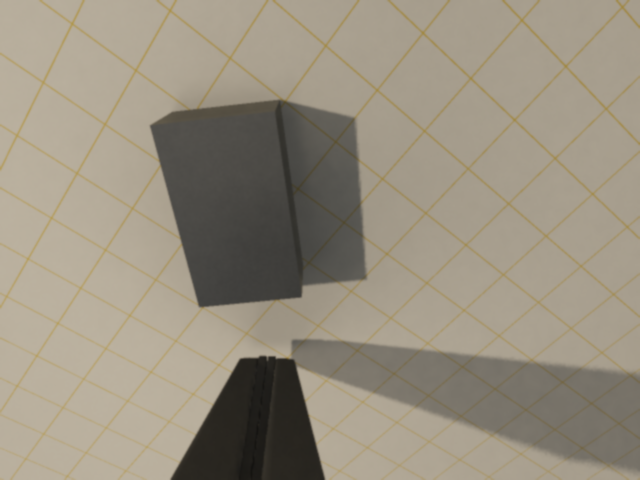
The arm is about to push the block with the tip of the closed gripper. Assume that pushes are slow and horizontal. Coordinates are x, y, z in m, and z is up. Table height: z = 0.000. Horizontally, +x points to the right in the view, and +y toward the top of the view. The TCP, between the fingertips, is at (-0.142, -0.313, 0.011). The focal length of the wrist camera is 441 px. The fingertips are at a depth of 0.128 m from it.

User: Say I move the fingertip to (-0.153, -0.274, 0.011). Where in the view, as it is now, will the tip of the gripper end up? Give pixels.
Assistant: (218, 250)

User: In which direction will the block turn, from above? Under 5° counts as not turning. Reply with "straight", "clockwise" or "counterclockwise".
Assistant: clockwise

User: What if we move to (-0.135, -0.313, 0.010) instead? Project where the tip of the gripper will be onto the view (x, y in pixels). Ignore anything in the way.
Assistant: (293, 364)

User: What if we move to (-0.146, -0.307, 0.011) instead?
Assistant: (253, 353)

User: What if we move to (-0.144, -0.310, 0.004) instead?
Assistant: (265, 344)

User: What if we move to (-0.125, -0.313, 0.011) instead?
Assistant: (327, 368)
